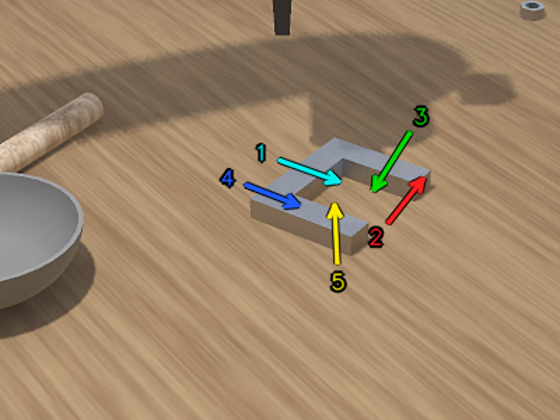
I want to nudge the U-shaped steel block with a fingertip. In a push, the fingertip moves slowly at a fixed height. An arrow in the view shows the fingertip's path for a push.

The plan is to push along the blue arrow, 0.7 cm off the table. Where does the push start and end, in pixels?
From (246, 185) to (297, 205)

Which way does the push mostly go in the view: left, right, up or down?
right

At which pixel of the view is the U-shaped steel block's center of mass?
(332, 190)

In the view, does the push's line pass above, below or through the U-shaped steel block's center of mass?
Below it

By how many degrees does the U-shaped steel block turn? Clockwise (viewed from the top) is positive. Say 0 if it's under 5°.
-20
